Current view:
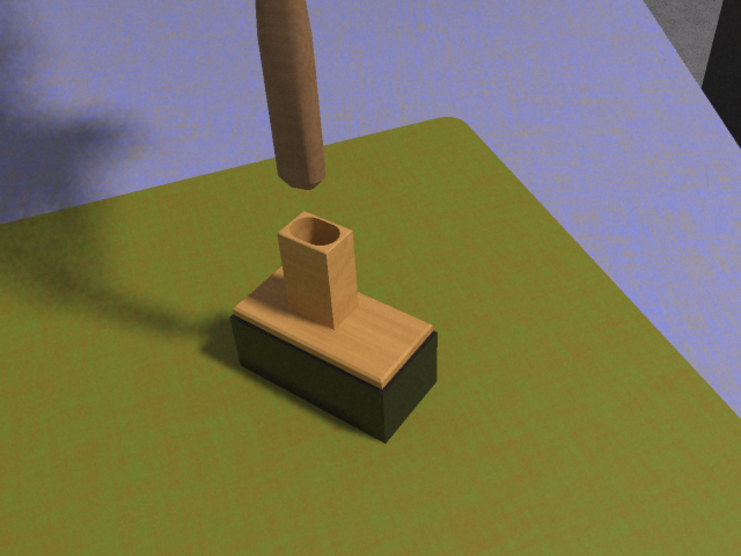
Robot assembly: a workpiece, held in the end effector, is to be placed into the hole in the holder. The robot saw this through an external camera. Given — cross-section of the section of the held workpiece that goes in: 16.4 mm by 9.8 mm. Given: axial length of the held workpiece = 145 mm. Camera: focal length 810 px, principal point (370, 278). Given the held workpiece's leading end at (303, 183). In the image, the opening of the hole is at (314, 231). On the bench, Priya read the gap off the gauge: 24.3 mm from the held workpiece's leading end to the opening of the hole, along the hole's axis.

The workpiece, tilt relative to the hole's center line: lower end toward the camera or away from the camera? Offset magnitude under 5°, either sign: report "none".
none

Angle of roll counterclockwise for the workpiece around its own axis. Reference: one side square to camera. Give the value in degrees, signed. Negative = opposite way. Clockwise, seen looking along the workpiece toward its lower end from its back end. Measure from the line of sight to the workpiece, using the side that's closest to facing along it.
-27

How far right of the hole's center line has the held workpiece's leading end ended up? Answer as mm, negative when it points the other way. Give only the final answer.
-2.0

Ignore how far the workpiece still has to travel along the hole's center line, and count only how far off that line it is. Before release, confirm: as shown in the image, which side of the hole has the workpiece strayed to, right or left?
Left

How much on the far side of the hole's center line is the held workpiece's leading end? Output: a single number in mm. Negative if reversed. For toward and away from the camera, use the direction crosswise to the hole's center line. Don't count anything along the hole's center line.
-5.3

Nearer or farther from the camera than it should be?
nearer

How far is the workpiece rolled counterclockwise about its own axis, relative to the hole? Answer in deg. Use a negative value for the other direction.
16
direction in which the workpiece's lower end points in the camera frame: [0.05, 0.75, 0.66]
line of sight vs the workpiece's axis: 55°
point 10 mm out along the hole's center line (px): (312, 208)
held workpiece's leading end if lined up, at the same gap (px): (307, 174)
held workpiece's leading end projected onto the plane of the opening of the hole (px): (310, 241)
